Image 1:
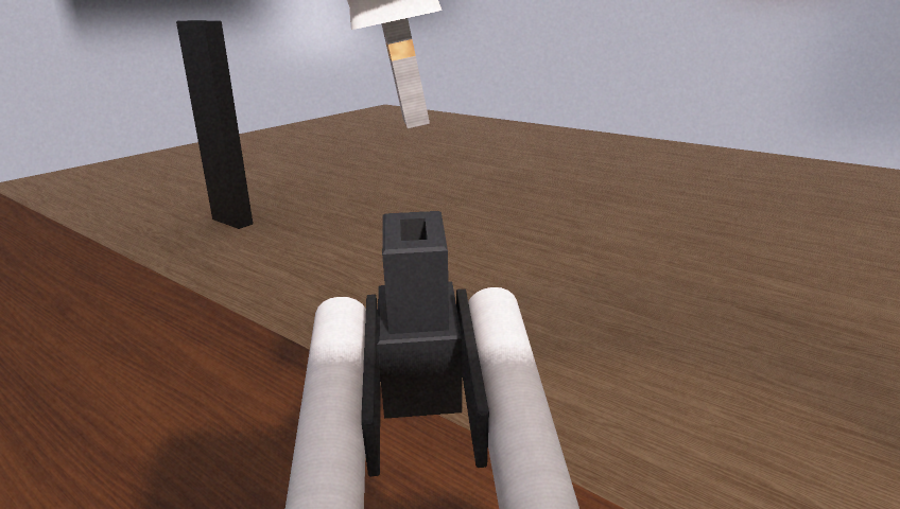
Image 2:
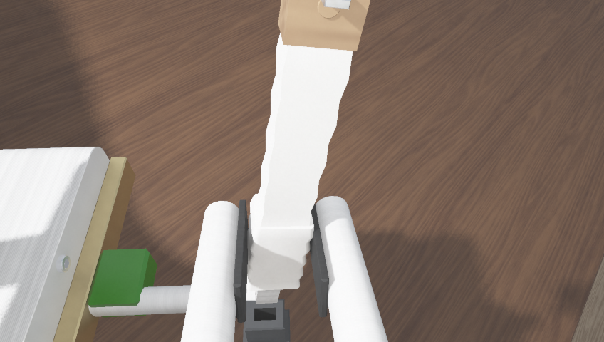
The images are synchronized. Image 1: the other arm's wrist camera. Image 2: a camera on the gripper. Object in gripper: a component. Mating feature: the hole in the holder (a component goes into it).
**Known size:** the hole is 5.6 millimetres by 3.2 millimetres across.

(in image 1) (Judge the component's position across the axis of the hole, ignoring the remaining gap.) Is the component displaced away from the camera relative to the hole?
Yes

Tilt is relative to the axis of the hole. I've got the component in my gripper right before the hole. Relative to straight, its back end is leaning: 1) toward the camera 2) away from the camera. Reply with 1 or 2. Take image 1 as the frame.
2

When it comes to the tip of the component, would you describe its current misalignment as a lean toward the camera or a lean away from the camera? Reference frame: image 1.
Toward

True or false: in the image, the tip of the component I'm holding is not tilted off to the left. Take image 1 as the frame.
True

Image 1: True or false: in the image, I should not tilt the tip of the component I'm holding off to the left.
False

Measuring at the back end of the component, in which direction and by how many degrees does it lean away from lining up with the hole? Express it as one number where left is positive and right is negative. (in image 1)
+10°

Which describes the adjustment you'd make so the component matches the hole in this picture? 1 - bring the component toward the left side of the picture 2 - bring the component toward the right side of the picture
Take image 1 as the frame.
1

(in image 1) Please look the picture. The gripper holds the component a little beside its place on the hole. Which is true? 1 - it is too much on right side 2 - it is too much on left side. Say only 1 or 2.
1
